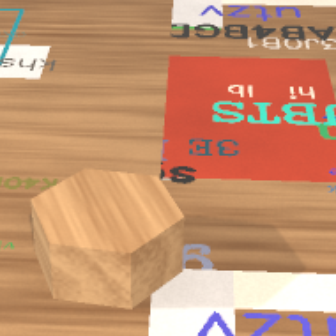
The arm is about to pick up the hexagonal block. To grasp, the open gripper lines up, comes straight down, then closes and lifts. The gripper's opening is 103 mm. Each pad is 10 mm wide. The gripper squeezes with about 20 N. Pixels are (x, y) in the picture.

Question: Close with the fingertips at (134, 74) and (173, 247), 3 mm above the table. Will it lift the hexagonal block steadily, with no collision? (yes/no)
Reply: no
